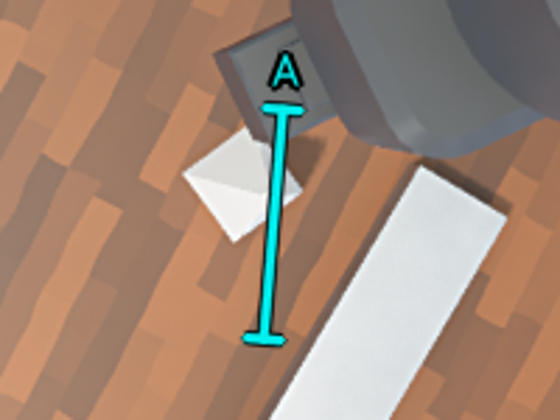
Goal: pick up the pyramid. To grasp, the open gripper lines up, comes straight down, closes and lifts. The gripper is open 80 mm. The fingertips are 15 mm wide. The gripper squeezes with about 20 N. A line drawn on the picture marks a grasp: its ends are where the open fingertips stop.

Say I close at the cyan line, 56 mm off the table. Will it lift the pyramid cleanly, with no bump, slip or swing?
Yes
